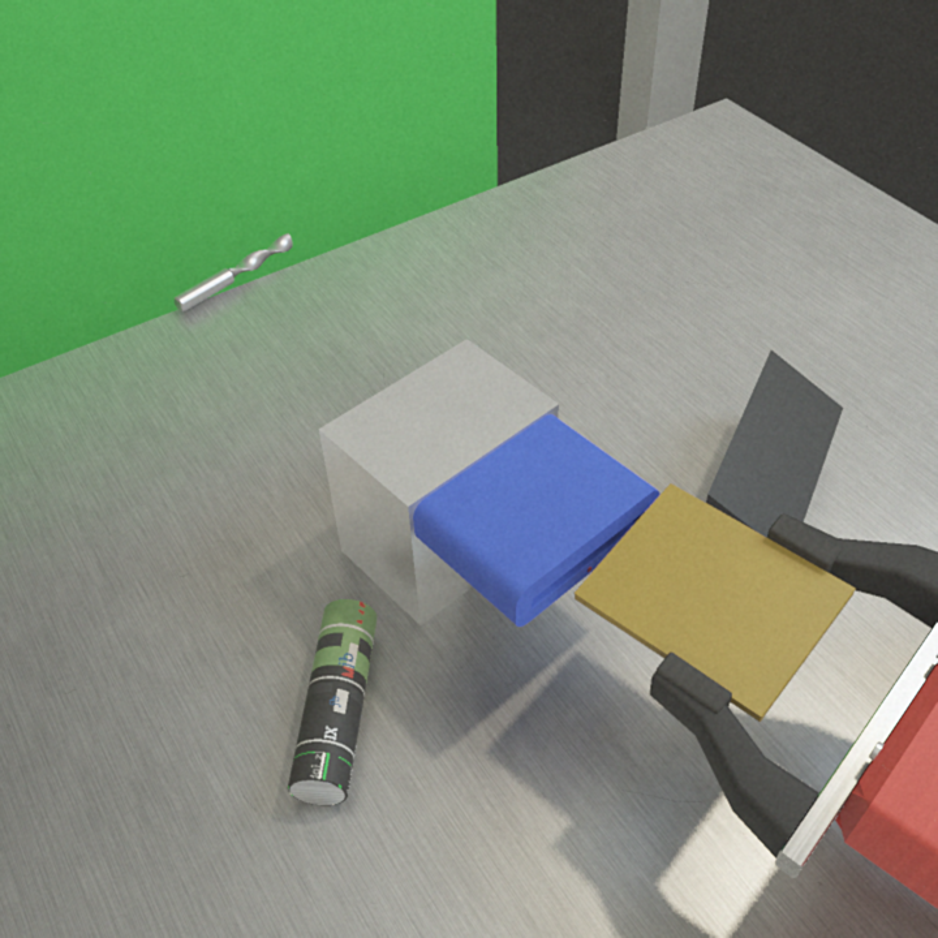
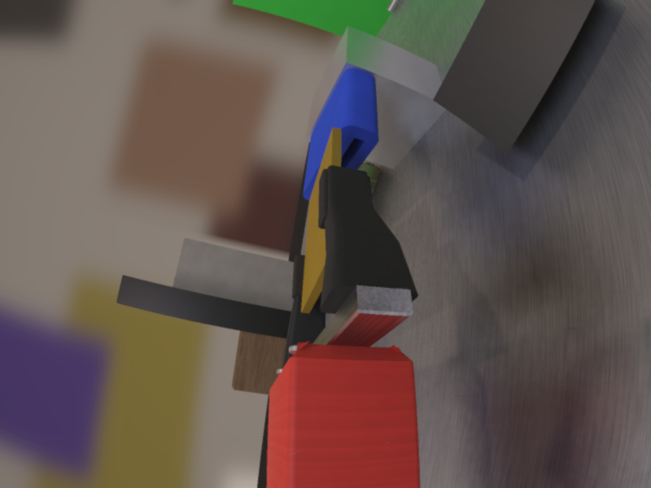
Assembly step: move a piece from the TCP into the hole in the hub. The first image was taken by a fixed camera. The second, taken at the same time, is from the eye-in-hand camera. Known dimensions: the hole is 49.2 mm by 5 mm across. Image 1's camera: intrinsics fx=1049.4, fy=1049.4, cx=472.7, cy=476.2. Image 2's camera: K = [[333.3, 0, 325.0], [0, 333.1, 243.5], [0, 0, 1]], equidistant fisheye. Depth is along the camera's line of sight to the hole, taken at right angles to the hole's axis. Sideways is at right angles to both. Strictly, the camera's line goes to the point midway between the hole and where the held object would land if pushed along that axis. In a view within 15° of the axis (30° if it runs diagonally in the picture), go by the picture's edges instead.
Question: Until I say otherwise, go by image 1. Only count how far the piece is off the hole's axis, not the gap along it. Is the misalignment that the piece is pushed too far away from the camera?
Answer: No
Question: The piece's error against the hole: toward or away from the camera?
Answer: Toward
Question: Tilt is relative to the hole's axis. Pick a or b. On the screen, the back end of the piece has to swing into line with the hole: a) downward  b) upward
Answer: a
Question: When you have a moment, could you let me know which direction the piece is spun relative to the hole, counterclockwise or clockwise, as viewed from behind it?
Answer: Counterclockwise
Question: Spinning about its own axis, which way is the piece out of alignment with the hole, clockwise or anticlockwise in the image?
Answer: It's out anticlockwise.
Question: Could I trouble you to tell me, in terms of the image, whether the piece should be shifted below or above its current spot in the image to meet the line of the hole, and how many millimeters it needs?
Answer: Below, 11 mm
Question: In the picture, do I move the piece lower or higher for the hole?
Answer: Move it lower in the picture.
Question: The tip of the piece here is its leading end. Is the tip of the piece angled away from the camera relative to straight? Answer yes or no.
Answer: no
